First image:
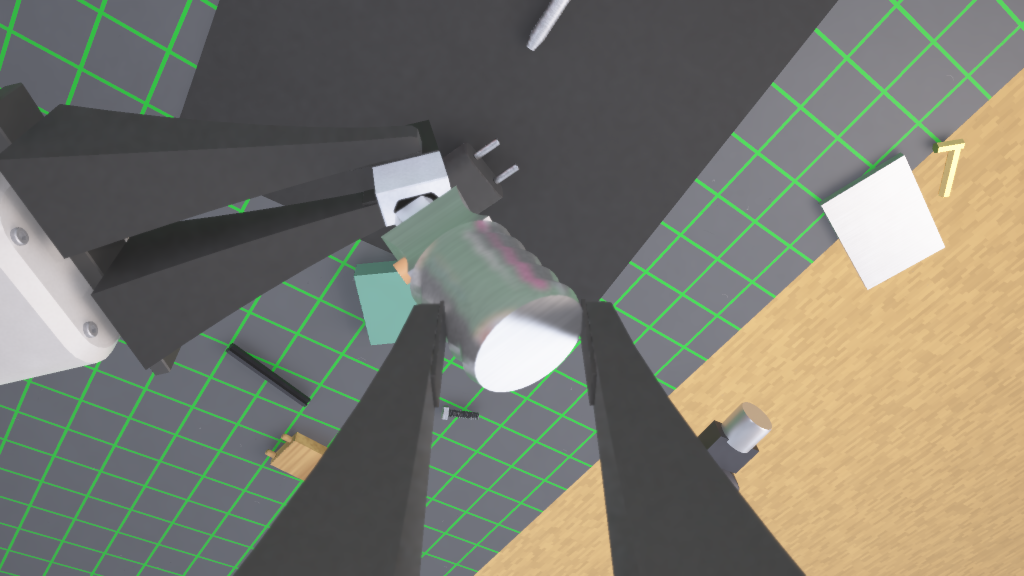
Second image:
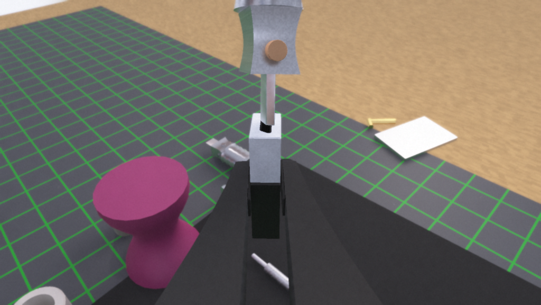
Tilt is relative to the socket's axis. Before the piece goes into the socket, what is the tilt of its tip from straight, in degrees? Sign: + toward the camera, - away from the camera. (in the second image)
+15°
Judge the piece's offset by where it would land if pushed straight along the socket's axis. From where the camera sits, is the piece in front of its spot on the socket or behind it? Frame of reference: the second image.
in front
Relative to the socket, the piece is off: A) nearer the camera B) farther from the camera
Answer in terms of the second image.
A
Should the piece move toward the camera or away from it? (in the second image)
away
